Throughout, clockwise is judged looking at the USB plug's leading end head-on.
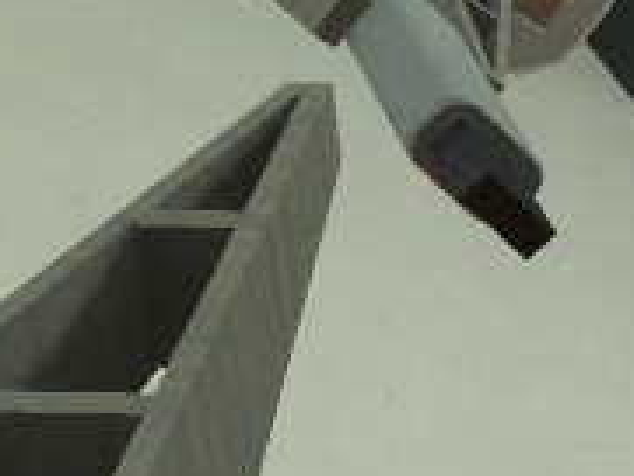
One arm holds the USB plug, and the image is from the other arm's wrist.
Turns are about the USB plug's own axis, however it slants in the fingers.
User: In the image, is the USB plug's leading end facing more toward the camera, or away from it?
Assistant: Toward
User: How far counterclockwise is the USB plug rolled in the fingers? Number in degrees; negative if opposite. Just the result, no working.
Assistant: -10.9
